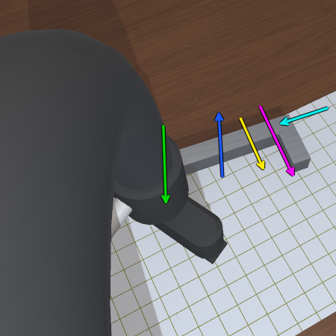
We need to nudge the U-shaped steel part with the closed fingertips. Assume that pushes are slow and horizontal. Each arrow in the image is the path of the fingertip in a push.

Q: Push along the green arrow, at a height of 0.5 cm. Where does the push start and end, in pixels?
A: From (163, 125) to (165, 202)

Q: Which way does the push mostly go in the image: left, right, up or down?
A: down

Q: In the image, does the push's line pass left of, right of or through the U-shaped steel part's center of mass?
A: Left of it

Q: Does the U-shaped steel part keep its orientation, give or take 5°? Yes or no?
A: No
